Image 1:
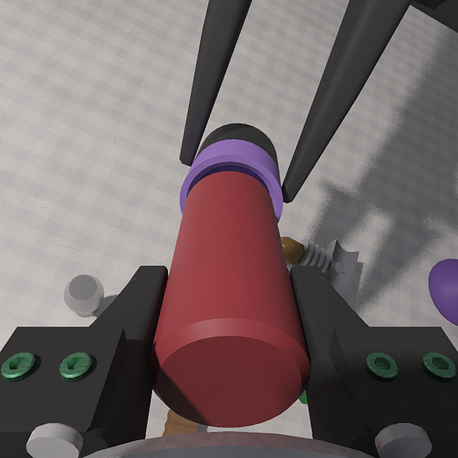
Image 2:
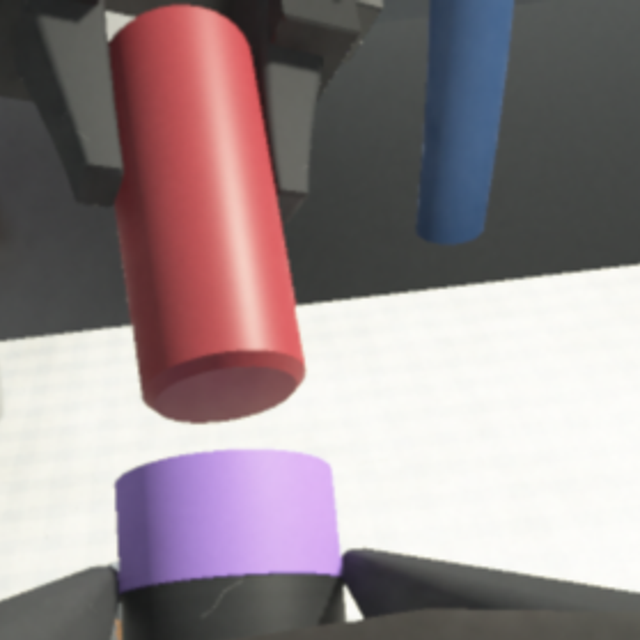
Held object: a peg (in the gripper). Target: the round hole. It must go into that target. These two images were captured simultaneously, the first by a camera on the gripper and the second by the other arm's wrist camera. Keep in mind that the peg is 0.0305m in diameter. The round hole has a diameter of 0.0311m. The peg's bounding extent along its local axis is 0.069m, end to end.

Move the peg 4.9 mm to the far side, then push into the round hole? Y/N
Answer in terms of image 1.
No. Tilt the peg's tail end 4° left, pivoting on its tip. Then make that move, and slide it straight in.
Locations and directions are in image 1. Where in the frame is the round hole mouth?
(230,204)
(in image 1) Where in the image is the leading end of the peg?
(229,210)
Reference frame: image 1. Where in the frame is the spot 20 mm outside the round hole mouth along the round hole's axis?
(226,230)
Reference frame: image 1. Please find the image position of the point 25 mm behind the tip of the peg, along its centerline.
(229,250)
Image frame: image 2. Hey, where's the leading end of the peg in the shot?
(225,397)
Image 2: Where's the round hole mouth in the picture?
(223,481)
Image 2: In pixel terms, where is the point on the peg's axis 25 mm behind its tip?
(205,272)
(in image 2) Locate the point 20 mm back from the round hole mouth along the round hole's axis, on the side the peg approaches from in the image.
(215,379)
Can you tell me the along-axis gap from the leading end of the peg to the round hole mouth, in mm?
14.4
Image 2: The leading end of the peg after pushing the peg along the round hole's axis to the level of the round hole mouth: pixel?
(231,474)
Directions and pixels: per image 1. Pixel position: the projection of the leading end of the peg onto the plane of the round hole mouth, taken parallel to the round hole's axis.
(231,193)
